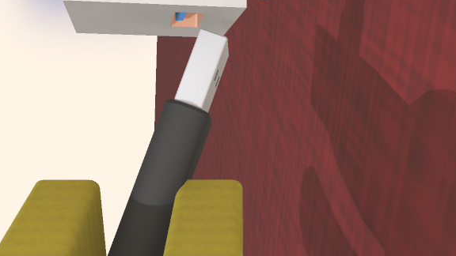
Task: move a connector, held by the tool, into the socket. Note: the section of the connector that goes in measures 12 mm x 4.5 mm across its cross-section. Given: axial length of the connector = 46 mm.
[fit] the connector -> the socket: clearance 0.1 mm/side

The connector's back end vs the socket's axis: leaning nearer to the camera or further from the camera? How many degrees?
nearer, 4°

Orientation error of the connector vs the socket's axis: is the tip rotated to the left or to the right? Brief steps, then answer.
Tip at (215, 41)
30 mm back along its center line: (150, 217)
If it were straight, that would be at (214, 227)
The difference has a component of 63.3 px to the left
At about 6.34 px/mm, that's 63.3 / 6.34 = 10.0 mm
Its back end leans asin(10.0 / 30) = 19° that way, so its tip points to the right
So: right

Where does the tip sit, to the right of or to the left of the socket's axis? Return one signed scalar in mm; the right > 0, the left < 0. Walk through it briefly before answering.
Tip at (215, 41), socket at (186, 20)
Gap along the axis ≈ 3.5 mm
Pushed straight in, it lands at (215, 20)
Its miss has a component of 28.9 px to the right
Scale that way ≈ 6.16 px/mm
Offset = 28.9 / 6.16 = 4.7 mm
So: 4.7

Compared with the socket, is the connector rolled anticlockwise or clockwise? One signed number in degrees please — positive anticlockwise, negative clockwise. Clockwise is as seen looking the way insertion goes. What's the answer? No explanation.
10
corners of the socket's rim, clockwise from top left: (174, 11), (205, 13), (197, 27), (169, 26)
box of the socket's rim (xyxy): [169, 11, 205, 27]
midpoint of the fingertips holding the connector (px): (143, 242)
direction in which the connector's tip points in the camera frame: [0.33, -0.93, 0.14]
